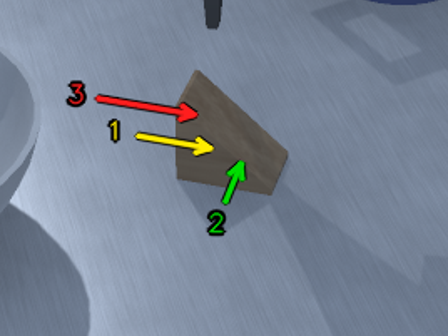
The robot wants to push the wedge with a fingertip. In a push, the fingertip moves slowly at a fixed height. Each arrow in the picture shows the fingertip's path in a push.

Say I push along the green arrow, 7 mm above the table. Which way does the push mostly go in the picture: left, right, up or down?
up

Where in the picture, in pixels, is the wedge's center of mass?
[219, 140]

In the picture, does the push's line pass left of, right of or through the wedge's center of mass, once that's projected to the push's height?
Right of it

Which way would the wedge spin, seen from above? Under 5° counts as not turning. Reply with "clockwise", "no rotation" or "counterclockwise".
counterclockwise
